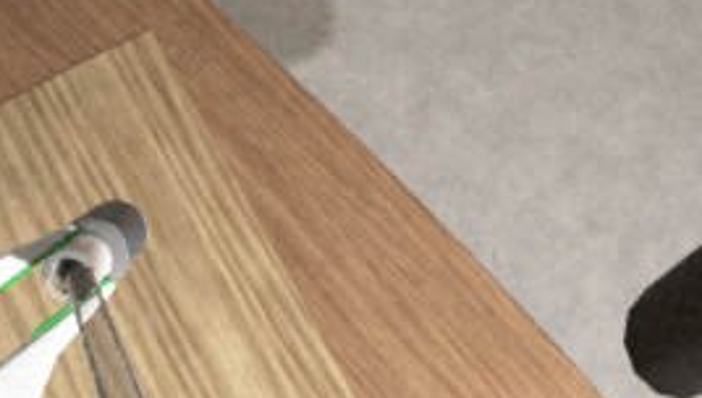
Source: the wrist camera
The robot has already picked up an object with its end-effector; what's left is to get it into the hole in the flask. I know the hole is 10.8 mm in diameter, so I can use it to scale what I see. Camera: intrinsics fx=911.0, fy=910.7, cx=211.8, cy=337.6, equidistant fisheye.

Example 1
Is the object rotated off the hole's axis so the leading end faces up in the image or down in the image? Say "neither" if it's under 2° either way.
Up

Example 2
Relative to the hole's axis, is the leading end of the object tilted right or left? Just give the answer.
Left

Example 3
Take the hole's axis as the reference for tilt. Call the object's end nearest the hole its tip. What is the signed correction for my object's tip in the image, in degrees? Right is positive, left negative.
16°

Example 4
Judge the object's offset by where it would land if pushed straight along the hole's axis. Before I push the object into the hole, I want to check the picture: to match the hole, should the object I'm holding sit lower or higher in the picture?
lower

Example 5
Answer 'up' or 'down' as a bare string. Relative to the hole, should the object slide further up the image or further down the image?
down

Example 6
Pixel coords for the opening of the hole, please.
[68, 276]

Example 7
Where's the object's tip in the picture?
[80, 280]

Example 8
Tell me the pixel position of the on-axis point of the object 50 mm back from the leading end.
[106, 355]

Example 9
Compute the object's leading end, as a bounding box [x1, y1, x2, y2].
[64, 265, 96, 295]

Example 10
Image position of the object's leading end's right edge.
[96, 279]

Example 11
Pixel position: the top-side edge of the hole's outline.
[67, 258]

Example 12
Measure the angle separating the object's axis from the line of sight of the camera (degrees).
19°

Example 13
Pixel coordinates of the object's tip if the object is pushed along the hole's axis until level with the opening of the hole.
[97, 263]
